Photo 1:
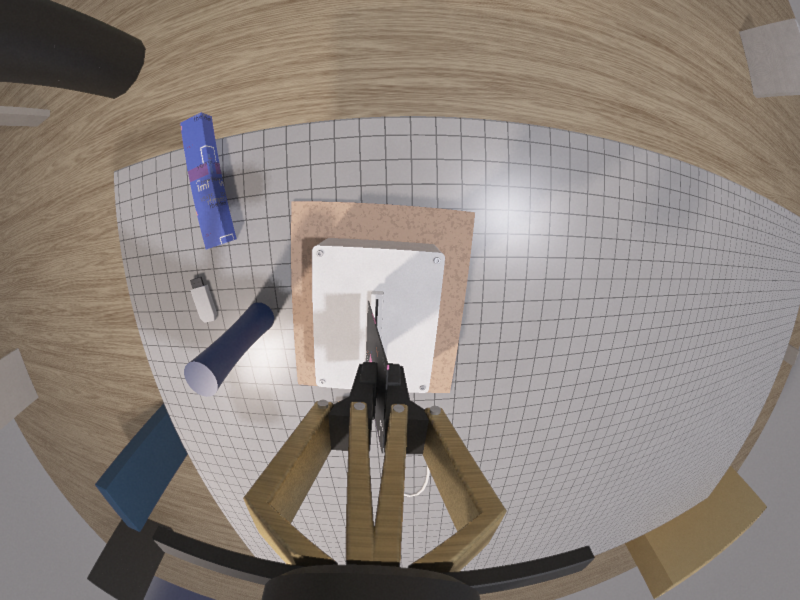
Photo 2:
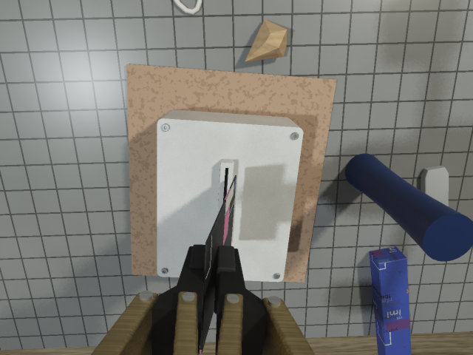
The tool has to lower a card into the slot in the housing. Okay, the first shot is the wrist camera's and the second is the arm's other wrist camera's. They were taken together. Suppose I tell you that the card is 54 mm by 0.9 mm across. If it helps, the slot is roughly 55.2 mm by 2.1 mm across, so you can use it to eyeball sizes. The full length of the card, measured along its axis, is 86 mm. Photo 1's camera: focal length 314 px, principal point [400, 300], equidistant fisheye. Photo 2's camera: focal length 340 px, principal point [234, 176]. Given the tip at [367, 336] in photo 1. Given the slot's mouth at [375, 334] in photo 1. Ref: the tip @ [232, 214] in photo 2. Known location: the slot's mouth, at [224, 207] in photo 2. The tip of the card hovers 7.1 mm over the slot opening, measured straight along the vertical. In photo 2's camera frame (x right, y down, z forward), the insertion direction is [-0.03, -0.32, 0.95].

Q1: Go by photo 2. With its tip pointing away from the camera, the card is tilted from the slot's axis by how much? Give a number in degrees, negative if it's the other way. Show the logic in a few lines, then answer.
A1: Tip at [232, 214]
50 mm back along its center line: [219, 255]
If it were straight, that would be at [235, 256]
The difference has a component of 1.0 px closer to the camera
At about 1.73 px/mm, that's 1.0 / 1.73 = 0.6 mm
Its rear end leans asin(0.6 / 50) = 1° that way, so its tip points farther from the camera
Answer: 1

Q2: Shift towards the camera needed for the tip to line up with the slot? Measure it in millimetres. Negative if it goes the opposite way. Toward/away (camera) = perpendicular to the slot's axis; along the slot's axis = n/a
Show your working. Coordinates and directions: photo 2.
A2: Photo 2: tip at [232, 214], slot at [224, 207]
Photo 1: tip at [367, 336], slot at [375, 334]
Let g be the gap along the axis, d the offset away from photo 2's camera, and s the offset to the right in photo 2
s ≈ 5.5 mm
In photo 2 it looks 4.6 mm out along the axis: 0.4 g + 0.92 d - 0.03 s = 4.6
In photo 1 it looks 1.8 mm out along the axis: 0.42 g - 0.9 d + 0.13 s = 1.8
Solving: g = 7.1 mm, d = 2.1 mm
Answer: 2.1

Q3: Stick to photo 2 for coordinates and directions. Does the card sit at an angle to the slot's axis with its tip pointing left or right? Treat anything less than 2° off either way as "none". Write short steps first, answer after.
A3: Tip at [232, 214]
50 mm back along its center line: [219, 255]
If it were straight, that would be at [235, 256]
The difference has a component of 16.0 px left
At about 1.98 px/mm, that's 16.0 / 1.98 = 8.1 mm
Its rear end leans asin(8.1 / 50) = 9° that way, so its tip points right
Answer: Right
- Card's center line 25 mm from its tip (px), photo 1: [370, 353]
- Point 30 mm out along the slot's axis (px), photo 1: [373, 354]
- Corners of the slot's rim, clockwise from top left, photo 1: [375, 299], [378, 299], [375, 367], [372, 367]
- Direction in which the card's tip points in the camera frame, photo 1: [-0.19, -0.32, 0.93]
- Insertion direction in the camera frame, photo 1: [-0.03, -0.32, 0.95]
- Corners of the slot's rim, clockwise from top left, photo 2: [225, 168], [228, 168], [223, 244], [220, 244]
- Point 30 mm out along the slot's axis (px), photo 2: [224, 228]
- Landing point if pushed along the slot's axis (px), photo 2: [232, 210]
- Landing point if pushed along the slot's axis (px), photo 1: [367, 332]

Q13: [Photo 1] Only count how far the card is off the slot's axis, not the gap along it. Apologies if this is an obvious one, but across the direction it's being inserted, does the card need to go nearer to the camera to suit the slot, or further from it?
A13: further
